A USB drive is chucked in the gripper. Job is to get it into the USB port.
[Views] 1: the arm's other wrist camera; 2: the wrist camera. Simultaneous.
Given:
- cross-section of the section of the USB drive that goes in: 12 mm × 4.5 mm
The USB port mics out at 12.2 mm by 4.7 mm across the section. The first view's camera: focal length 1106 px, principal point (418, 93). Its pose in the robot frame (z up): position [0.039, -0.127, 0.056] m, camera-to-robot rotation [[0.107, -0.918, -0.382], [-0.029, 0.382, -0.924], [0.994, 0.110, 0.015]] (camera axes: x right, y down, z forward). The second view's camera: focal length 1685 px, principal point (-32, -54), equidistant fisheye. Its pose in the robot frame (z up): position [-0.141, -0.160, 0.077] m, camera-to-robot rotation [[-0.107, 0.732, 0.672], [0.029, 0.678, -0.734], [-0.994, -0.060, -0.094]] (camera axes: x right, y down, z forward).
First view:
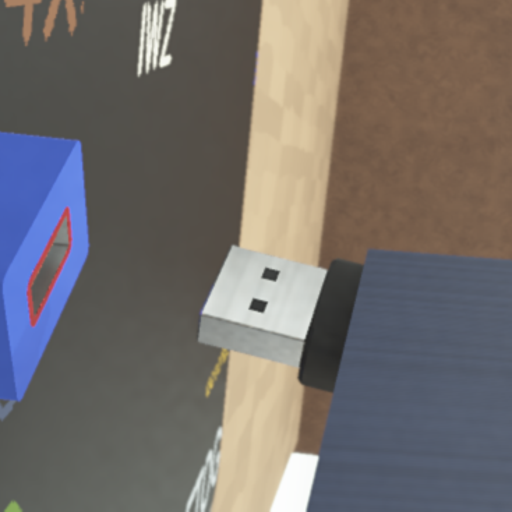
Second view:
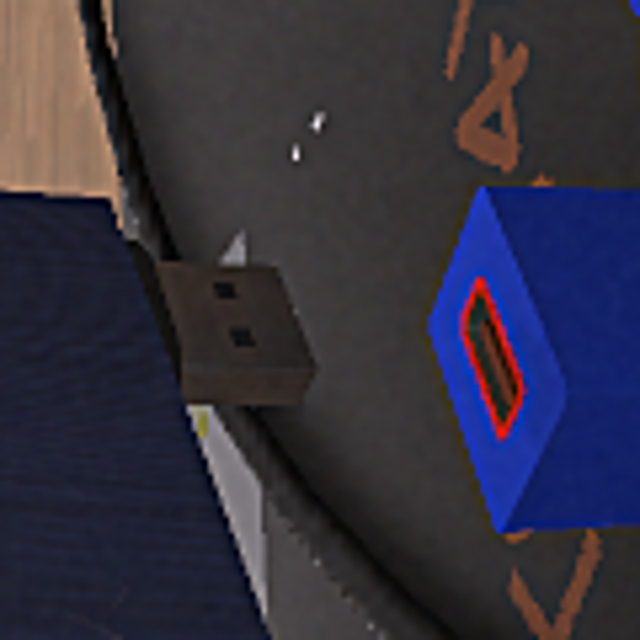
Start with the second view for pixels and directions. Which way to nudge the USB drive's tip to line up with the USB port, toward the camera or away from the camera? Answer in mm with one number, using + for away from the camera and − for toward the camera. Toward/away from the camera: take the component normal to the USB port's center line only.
1.0
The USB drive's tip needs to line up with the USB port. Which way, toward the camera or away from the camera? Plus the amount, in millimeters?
away, 1.0 mm
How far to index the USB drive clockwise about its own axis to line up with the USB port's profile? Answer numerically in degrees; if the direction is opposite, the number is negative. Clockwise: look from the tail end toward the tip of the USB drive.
0
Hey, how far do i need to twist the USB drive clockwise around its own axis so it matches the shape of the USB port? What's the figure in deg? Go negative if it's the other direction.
0
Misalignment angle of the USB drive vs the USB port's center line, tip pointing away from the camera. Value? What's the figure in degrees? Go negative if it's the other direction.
8
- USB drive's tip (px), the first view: (213, 291)
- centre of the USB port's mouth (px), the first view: (50, 264)
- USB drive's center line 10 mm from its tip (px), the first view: (298, 313)
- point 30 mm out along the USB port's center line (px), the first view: (315, 293)
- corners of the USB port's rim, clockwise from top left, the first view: (66, 214), (69, 245), (33, 318), (30, 286)
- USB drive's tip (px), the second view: (289, 334)
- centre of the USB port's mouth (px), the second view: (491, 356)
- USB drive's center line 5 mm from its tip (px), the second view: (233, 333)
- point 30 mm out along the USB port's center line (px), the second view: (145, 356)
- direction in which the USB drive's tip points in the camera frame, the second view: [0.97, 0.09, 0.23]
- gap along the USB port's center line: 18.3 mm
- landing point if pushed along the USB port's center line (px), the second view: (496, 334)
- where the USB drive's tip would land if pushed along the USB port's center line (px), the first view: (53, 274)
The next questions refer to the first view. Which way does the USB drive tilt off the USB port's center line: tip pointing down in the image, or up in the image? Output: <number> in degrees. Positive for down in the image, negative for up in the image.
-8
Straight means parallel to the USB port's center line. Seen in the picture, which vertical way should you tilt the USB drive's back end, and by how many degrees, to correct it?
Up, 8°
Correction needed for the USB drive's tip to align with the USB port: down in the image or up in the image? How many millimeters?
up, 1.0 mm
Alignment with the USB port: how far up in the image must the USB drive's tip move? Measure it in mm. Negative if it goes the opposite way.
1.0
